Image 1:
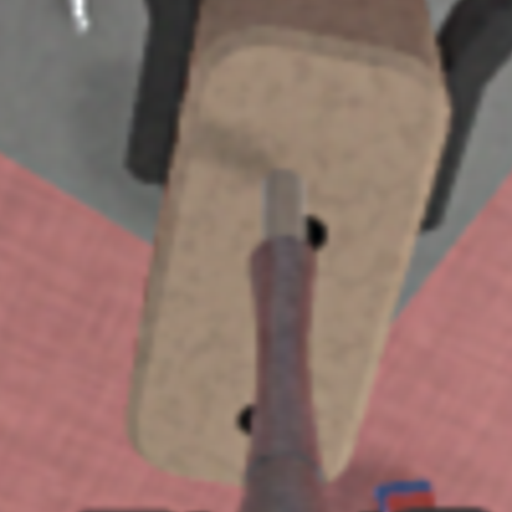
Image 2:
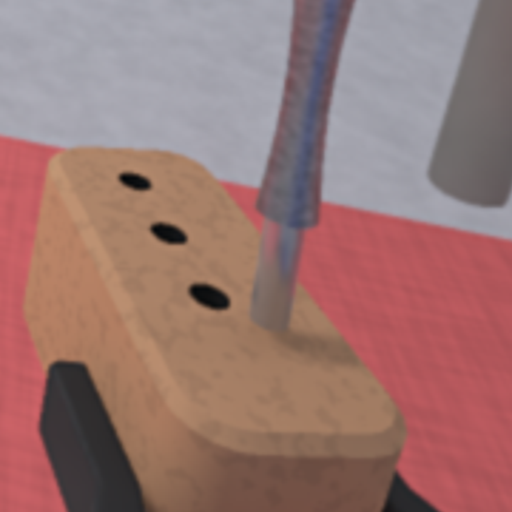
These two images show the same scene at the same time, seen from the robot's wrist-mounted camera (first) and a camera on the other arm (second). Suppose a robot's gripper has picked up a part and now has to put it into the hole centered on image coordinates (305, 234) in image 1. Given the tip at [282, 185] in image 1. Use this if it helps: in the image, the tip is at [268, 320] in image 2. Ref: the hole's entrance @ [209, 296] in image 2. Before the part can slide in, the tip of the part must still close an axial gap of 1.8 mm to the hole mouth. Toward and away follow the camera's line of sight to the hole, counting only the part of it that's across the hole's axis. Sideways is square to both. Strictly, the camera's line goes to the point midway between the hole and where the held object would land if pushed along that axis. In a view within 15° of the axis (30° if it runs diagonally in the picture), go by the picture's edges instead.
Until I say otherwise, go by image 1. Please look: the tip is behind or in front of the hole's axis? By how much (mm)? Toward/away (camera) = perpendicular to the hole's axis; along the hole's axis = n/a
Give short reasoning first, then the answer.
Image 1: tip at [282, 185], hole at [305, 234]
Image 2: tip at [268, 320], hole at [209, 296]
Let g be the gap along the axis, d the offset away from image 1's camera, and s the offset to the right in image 1
s ≈ -2.0 mm
In image 1 it looks -4.5 mm out along the axis: 0.49 g + 0.87 d + 0.01 s = -4.5
In image 2 it looks -0.1 mm out along the axis: 0.83 g + 0.4 d - 0.4 s = -0.1
Solving: g = 1.9 mm, d = -6.2 mm
Final answer: in front, 6.2 mm
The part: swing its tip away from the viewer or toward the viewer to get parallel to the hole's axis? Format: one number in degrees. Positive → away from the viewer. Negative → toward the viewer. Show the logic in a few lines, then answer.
Tip at [282, 185]
30 mm back along its center line: [283, 406]
If it were straight, that would be at [281, 375]
The difference has a component of 31.9 px away from the viewer
At about 11.15 px/mm, that's 31.9 / 11.15 = 2.9 mm
Its back end leans asin(2.9 / 30) = 6° that way, so its tip points toward the viewer
Final answer: 6
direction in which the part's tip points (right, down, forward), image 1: [0.00, -0.60, 0.80]
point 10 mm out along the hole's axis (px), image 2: [229, 217]
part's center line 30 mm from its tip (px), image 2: [316, 43]
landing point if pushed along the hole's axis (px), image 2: [264, 334]
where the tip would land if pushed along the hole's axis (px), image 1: [282, 175]
